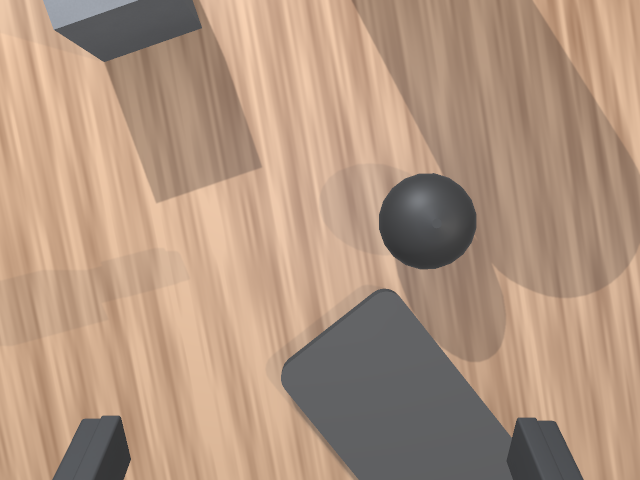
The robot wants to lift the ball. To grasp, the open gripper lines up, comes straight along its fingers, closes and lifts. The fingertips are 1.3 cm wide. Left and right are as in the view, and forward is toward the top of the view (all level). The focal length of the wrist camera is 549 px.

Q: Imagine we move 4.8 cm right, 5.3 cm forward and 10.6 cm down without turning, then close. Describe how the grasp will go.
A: It's held firmly, and lifts cleanly.

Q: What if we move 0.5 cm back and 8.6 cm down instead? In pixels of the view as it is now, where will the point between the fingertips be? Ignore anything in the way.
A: (319, 360)

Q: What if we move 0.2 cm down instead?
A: (318, 435)

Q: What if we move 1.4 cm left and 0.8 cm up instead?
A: (260, 452)

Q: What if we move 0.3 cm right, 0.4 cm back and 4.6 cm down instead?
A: (329, 391)
